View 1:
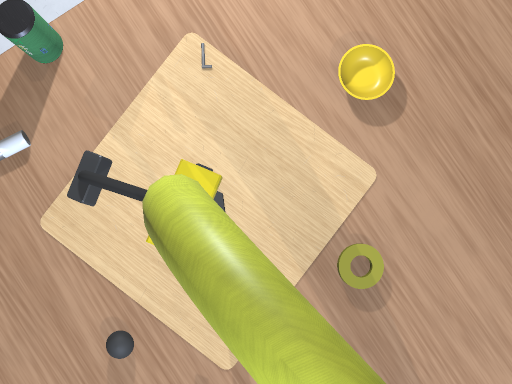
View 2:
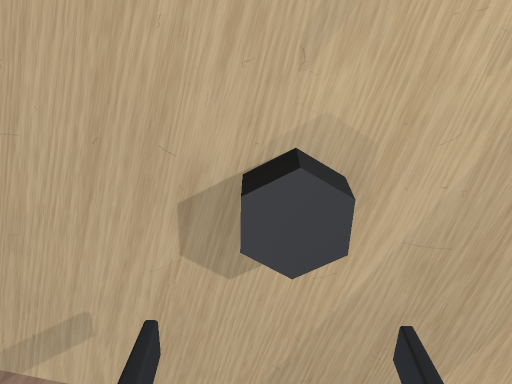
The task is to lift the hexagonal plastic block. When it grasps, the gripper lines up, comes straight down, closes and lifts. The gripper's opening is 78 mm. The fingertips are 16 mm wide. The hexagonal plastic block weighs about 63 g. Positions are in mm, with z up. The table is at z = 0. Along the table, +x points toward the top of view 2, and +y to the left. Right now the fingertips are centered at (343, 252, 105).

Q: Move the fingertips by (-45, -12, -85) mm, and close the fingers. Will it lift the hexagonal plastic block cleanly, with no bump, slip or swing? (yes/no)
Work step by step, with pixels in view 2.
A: Open fingertips: (219, 287) and (362, 290)
Their height above the table: 21 mm
Way in: clear.
Between the pads: nothing. They close 4 mm to the side of it.
Answer: no

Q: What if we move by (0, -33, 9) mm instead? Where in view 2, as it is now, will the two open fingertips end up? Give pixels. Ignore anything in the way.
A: (258, 361) and (509, 366)

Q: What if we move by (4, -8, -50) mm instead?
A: (199, 245) and (382, 250)

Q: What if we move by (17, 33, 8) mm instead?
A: (37, 315) and (300, 321)

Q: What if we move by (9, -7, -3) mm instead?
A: (181, 311) and (419, 317)
